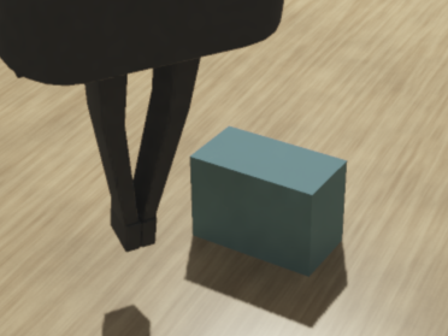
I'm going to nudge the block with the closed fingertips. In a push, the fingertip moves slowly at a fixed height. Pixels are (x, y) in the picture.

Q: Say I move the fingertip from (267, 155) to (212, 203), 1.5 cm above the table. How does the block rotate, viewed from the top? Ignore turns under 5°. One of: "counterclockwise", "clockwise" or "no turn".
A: counterclockwise
